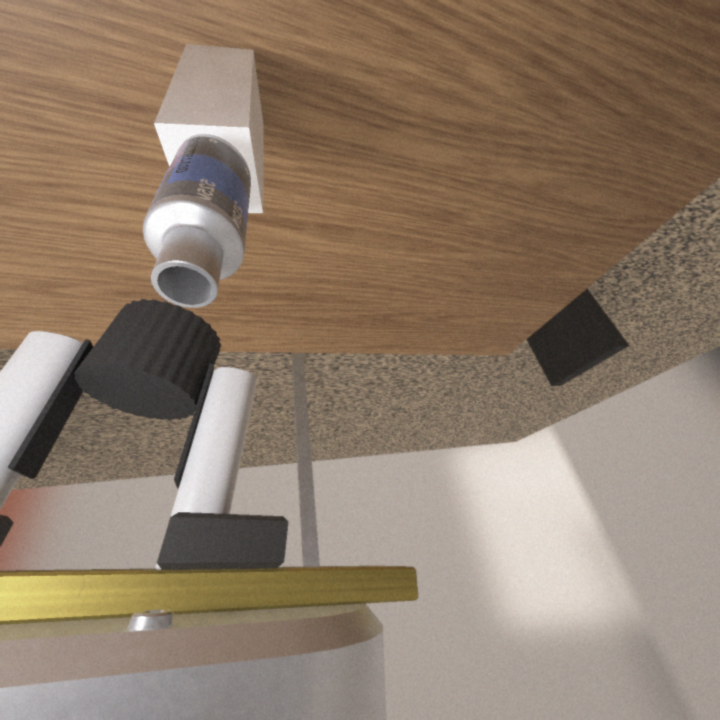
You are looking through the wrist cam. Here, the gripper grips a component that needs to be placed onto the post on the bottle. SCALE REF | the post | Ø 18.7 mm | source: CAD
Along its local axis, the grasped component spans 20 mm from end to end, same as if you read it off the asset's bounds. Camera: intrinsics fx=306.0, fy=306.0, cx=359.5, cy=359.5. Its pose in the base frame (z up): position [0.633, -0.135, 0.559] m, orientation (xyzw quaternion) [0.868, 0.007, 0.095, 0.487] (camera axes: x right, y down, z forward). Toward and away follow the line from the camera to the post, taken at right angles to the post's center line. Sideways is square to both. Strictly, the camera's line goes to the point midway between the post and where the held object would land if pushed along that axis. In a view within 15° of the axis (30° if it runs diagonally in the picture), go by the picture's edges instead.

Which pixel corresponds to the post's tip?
[185, 286]
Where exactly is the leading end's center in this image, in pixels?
[173, 333]
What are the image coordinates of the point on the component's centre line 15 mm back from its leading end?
[148, 379]
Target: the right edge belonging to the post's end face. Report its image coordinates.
[216, 296]
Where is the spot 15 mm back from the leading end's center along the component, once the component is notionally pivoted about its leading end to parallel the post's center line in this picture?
[161, 378]
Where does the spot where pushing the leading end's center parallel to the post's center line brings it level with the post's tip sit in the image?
[186, 284]
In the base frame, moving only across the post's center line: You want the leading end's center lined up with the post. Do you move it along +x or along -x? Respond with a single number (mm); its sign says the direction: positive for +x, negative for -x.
-0.5
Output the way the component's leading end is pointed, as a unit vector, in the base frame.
[0.20, -0.09, -0.97]
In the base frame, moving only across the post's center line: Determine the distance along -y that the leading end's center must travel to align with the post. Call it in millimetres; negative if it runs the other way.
0.8
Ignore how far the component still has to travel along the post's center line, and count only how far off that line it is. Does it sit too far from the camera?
No.
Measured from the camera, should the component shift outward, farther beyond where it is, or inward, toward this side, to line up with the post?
Outward
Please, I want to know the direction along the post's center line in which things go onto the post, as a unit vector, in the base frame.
[0.00, -0.10, -0.99]
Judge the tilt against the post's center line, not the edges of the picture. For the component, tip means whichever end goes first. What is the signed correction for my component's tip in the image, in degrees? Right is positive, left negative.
-10°
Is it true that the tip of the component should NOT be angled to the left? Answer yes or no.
no
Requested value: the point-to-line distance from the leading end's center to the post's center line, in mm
0.9 mm
